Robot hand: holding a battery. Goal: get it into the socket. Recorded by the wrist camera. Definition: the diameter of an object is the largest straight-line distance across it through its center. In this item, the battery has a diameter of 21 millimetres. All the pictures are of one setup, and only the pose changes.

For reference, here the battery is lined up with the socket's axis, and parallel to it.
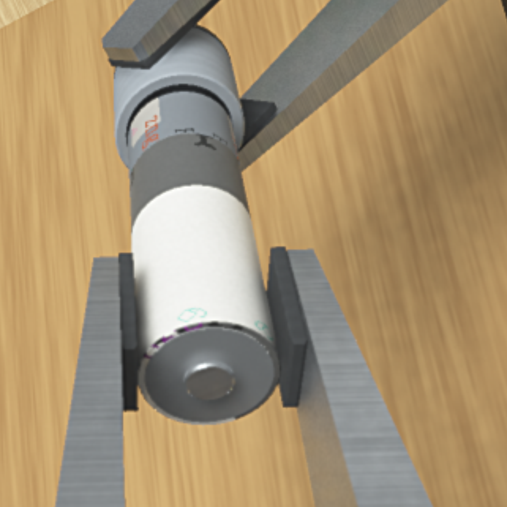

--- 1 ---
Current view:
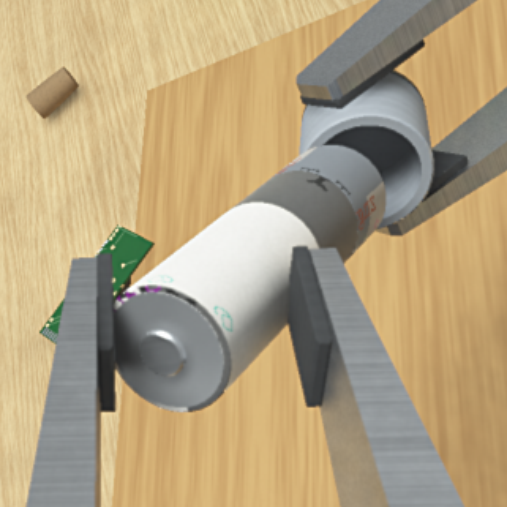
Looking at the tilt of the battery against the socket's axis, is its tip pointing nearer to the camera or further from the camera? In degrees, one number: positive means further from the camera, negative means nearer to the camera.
+10
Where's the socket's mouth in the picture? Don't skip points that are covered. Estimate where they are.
(364, 175)
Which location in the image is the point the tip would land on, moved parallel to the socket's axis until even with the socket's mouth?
(333, 179)

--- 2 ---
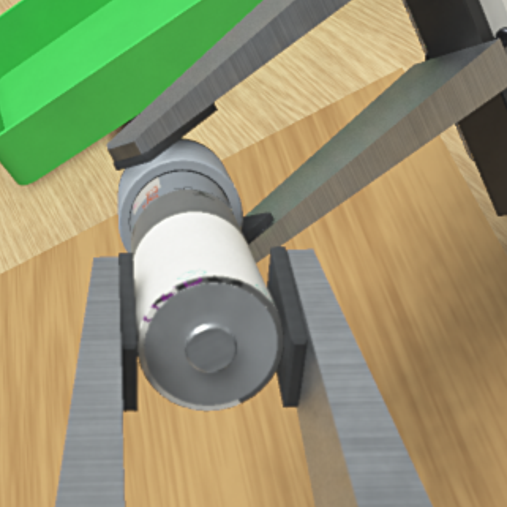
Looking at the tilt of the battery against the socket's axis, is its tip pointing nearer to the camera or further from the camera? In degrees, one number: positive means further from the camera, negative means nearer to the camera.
0
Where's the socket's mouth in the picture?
(180, 220)
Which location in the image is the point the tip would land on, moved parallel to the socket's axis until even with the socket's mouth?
(179, 219)

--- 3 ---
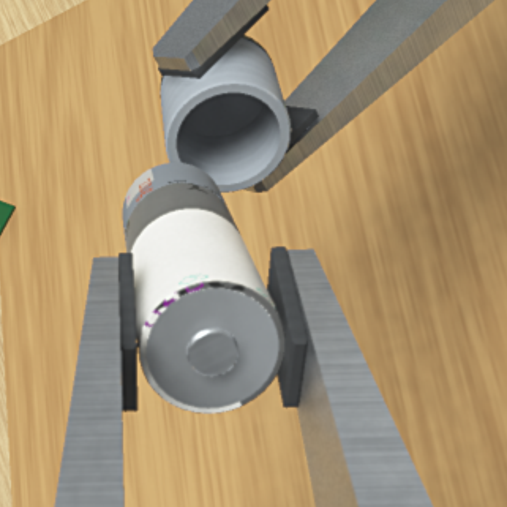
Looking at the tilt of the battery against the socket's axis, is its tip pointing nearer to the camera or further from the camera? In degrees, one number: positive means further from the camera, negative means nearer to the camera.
+17
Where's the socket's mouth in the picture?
(227, 140)
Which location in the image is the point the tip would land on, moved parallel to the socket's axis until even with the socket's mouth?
(169, 181)

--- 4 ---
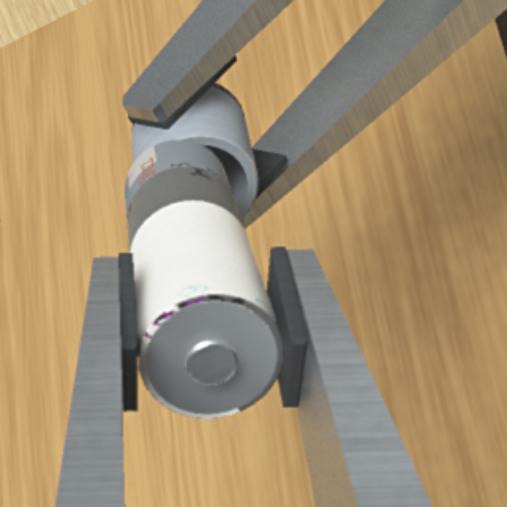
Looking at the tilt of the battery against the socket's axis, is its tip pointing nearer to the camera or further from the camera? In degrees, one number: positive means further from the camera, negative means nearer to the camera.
+12
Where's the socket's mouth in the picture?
(195, 189)
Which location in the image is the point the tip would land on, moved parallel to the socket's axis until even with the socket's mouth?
(174, 176)

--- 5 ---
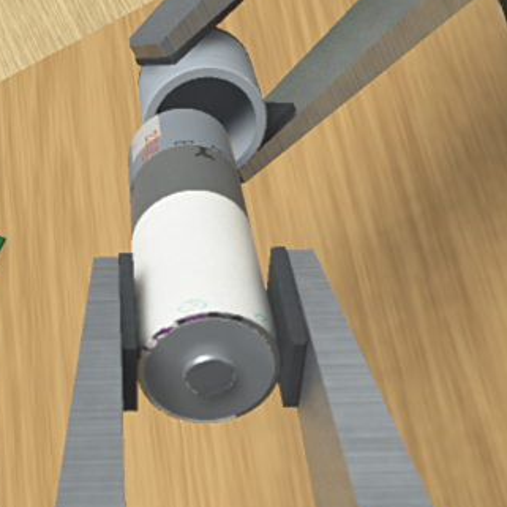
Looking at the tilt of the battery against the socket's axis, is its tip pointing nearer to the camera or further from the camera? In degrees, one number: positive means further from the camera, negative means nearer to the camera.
0
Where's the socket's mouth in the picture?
(203, 126)
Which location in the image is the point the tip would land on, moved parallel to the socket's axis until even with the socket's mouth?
(176, 134)

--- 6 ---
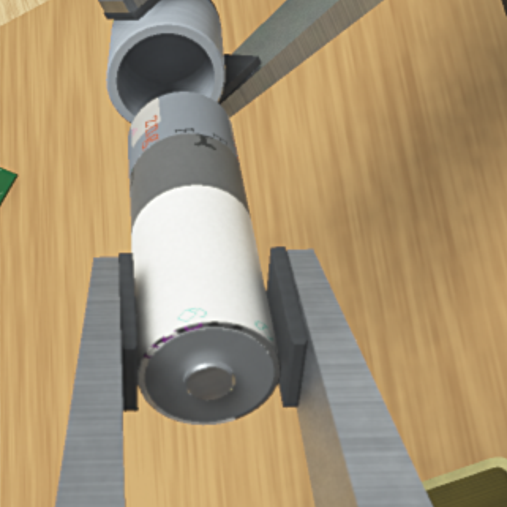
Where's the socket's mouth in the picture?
(165, 80)
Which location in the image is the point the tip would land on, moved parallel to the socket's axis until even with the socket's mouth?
(179, 79)

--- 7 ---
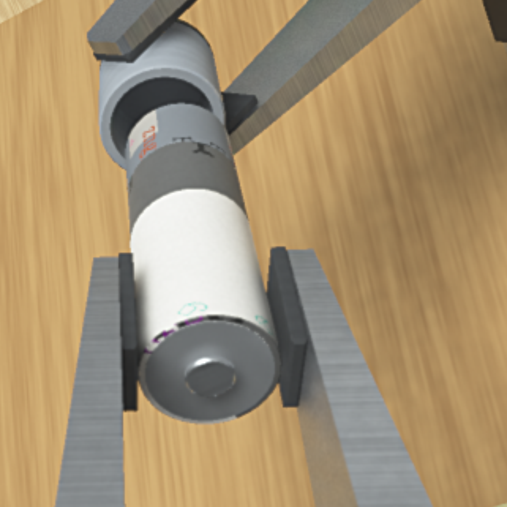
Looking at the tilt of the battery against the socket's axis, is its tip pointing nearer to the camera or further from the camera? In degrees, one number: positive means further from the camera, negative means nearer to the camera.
+3
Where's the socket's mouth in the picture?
(162, 125)
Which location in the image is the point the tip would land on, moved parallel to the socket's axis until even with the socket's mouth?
(175, 130)
